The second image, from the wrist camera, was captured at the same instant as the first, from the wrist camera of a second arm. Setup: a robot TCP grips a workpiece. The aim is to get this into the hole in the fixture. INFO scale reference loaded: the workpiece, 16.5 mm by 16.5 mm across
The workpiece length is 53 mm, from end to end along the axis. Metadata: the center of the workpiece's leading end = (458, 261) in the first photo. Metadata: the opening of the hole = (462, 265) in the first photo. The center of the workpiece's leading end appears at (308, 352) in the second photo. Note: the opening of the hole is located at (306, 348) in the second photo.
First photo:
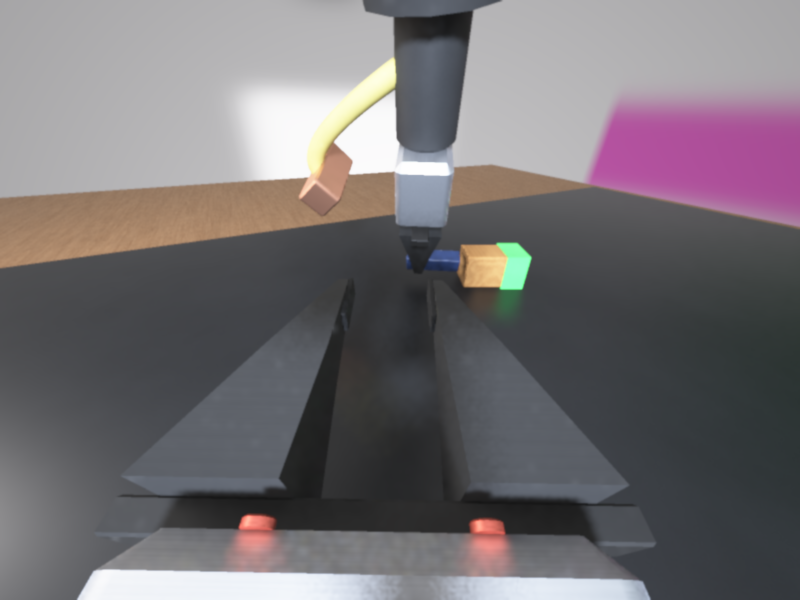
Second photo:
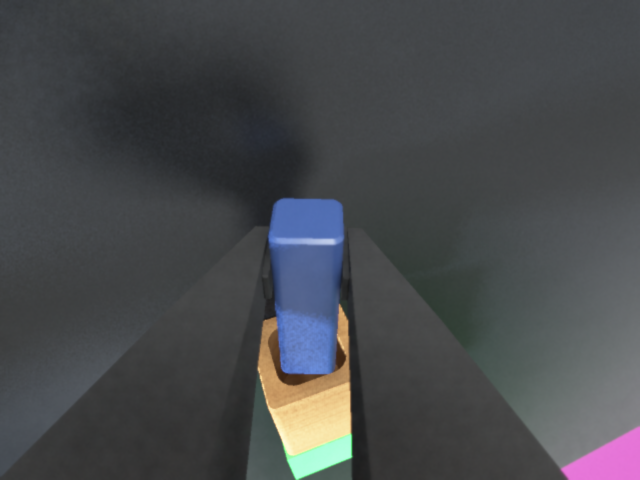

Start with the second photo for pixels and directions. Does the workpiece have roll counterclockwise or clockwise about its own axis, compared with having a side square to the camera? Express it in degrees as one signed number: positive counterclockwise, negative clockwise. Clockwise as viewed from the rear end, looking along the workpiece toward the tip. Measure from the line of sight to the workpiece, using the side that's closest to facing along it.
-2.7

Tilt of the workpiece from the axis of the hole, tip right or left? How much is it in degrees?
6.8° left

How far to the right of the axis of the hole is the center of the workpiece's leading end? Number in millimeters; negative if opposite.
1

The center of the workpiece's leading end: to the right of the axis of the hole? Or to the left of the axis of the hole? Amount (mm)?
1 mm right

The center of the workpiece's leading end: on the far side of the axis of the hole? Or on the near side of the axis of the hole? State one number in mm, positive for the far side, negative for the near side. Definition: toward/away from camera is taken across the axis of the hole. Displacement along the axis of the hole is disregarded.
-5

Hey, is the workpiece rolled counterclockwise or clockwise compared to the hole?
clockwise

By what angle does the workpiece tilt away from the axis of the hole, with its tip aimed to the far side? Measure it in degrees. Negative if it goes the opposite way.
-1.1

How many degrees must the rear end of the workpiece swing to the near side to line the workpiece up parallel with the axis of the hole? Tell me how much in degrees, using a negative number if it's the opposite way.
1.1
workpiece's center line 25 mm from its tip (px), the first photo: (434, 260)
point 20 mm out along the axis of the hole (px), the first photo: (443, 265)
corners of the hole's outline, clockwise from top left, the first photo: (461, 250), (466, 260), (463, 281), (458, 270)
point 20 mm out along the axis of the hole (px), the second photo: (297, 311)
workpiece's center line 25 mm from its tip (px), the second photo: (308, 299)
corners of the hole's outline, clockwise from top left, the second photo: (264, 332), (327, 311), (351, 365), (281, 391)
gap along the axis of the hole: 5 mm
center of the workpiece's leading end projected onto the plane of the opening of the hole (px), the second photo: (310, 359)
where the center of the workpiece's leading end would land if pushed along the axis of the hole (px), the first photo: (463, 261)

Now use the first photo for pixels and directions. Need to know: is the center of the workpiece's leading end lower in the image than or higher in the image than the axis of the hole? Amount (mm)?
4 mm higher
